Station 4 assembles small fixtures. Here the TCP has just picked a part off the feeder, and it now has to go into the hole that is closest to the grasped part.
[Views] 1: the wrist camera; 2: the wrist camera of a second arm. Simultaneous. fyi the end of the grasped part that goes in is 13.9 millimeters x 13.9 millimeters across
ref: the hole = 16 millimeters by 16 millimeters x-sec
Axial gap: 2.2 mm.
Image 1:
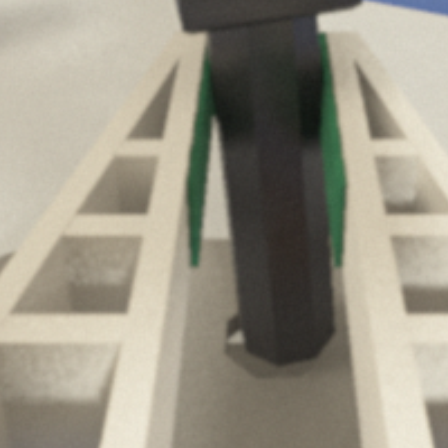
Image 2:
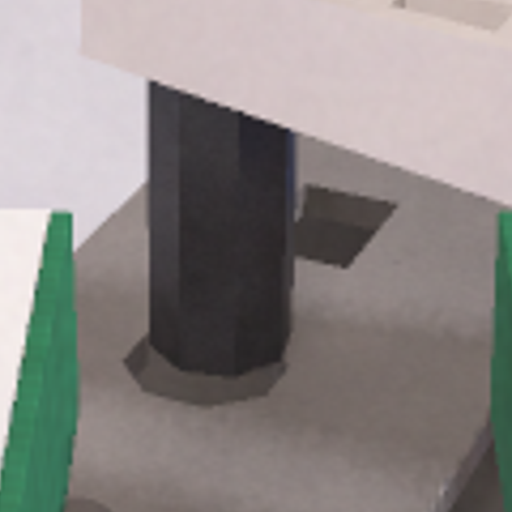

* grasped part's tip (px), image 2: (220, 340)
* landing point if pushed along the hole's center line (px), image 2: (220, 359)
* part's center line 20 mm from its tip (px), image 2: (222, 170)

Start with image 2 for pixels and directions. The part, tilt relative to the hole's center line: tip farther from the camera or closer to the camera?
farther

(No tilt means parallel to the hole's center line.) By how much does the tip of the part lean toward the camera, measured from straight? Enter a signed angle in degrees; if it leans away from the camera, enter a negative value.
-2.4°
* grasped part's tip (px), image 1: (287, 330)
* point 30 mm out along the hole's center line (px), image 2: (215, 99)
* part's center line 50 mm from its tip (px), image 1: (261, 41)
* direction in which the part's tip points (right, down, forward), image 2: [-0.02, 0.88, 0.47]
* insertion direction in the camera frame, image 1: [0.03, 0.90, 0.43]
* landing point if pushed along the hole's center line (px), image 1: (287, 340)
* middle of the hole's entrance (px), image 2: (205, 363)
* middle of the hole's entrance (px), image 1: (277, 336)
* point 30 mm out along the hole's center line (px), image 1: (272, 178)

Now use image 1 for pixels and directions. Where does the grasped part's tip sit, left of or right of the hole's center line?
right
